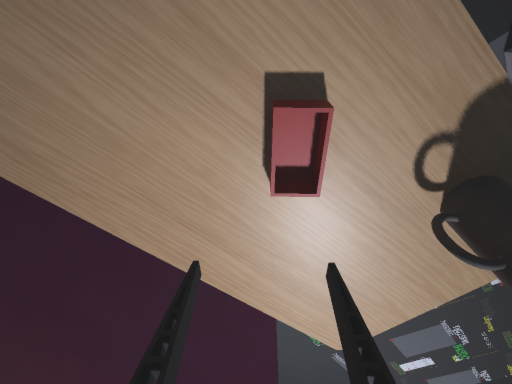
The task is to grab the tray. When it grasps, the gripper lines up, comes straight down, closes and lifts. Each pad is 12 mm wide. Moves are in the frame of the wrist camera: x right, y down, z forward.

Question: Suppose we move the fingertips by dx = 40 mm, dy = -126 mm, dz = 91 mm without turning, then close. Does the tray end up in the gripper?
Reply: Yes.

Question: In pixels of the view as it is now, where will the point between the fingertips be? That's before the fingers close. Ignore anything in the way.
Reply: (303, 101)

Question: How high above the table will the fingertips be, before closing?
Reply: 11 mm

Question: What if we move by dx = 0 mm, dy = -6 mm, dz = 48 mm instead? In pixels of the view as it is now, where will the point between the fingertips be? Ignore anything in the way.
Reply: (261, 241)

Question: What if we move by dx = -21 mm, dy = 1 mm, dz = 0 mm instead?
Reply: (225, 270)
